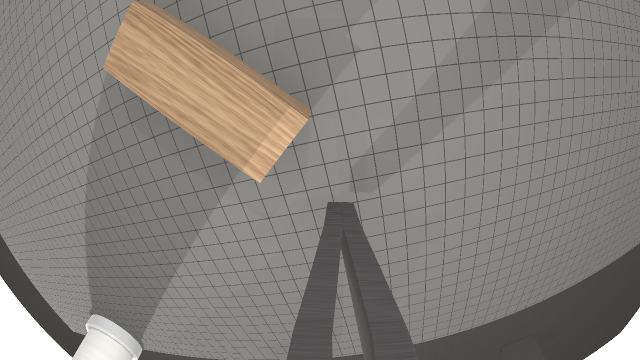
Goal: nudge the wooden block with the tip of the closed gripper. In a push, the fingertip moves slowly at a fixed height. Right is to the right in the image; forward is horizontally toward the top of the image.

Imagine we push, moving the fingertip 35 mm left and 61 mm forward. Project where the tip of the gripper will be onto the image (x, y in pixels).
(271, 104)

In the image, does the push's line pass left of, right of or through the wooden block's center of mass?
Right of it

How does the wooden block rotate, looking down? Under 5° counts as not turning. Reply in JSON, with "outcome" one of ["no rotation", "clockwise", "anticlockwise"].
{"outcome": "anticlockwise"}

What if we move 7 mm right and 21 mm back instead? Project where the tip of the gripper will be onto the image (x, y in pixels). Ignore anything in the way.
(350, 242)

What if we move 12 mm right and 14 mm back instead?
(359, 232)

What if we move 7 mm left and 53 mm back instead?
(326, 278)

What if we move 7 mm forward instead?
(340, 202)
